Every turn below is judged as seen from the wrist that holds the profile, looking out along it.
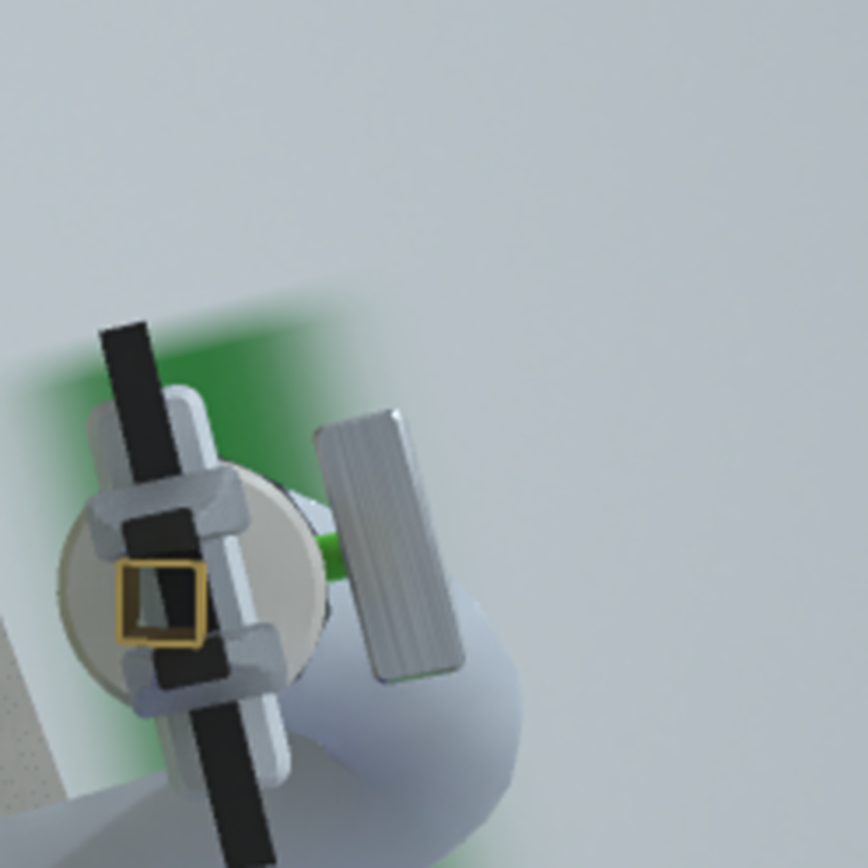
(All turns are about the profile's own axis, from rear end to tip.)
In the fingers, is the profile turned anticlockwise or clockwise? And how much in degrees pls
14 deg anticlockwise
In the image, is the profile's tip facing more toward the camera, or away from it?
toward
